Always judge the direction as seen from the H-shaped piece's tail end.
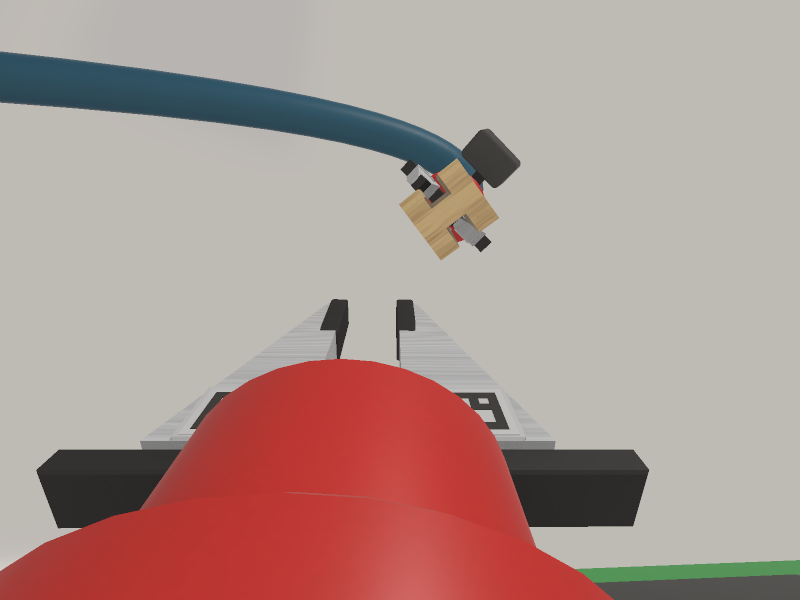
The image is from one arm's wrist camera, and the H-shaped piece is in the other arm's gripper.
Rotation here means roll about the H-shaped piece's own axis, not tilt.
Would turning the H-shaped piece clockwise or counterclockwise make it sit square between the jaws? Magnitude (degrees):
clockwise, 8°

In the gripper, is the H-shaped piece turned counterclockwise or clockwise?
counterclockwise
